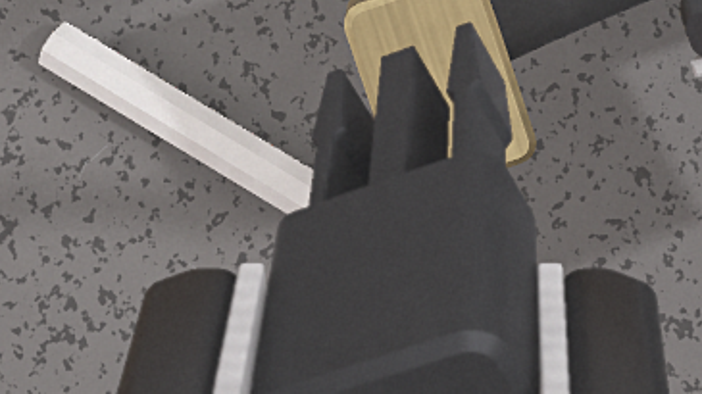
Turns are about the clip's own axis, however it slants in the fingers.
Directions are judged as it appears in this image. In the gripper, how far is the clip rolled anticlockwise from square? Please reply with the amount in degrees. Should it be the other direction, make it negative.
+24.0
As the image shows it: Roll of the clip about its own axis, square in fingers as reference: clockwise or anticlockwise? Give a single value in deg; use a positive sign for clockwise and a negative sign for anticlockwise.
-24.0
